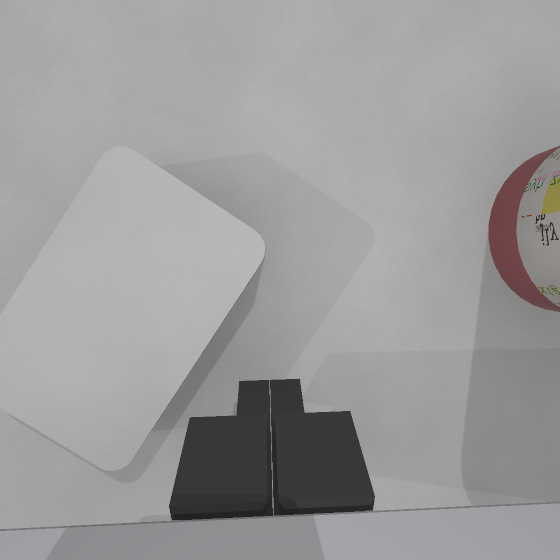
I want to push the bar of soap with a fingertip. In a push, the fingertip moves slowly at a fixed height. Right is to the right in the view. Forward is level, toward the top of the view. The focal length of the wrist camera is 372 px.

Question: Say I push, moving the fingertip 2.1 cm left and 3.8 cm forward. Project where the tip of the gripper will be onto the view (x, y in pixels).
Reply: (202, 278)

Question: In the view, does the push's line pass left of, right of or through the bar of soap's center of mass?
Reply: Right of it

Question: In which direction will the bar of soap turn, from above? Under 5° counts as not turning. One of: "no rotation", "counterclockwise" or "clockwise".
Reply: counterclockwise

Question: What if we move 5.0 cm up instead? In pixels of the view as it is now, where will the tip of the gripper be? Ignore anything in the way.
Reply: (272, 498)

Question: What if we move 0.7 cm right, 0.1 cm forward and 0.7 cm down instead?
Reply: (290, 385)

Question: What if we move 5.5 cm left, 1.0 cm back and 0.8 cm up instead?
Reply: (80, 443)

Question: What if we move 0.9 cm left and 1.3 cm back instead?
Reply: (243, 437)

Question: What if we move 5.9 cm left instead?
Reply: (78, 400)
